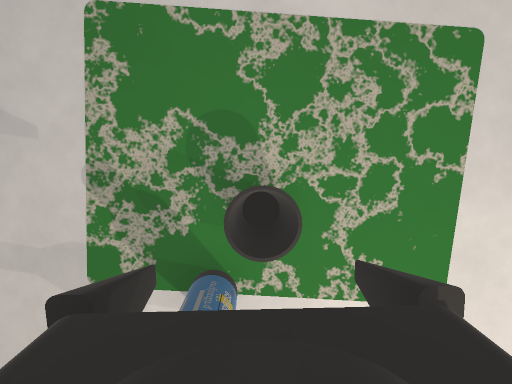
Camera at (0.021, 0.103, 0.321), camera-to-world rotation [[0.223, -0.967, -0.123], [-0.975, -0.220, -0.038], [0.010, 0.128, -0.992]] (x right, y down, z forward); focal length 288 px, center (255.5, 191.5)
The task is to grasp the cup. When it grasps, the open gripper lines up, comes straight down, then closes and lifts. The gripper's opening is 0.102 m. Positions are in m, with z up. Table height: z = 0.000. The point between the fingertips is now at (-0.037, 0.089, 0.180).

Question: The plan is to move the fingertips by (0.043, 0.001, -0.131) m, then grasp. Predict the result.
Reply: A finger catches its edge, and pushes it aside.
